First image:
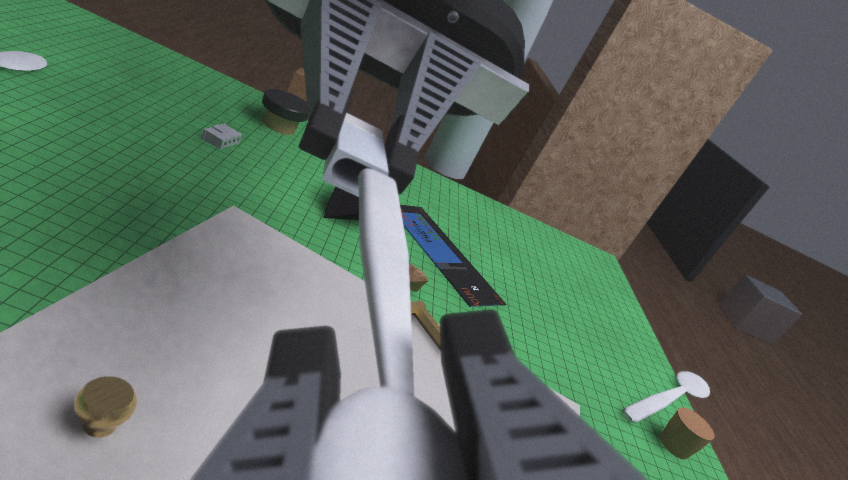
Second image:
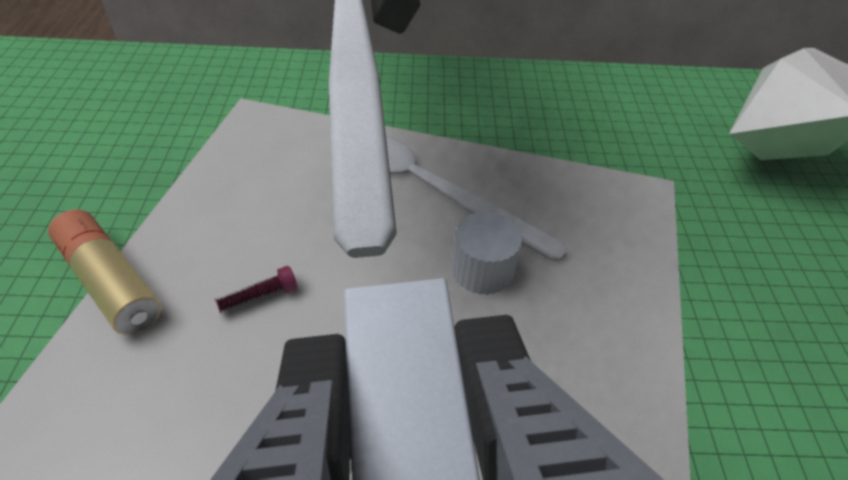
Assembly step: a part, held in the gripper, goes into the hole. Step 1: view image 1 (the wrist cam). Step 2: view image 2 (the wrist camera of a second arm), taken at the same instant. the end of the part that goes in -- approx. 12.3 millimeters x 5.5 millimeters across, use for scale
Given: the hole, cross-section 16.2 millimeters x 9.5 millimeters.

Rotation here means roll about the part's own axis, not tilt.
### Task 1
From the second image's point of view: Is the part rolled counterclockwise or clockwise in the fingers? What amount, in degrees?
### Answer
Counterclockwise, 30°

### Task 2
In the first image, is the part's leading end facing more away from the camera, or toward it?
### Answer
Away
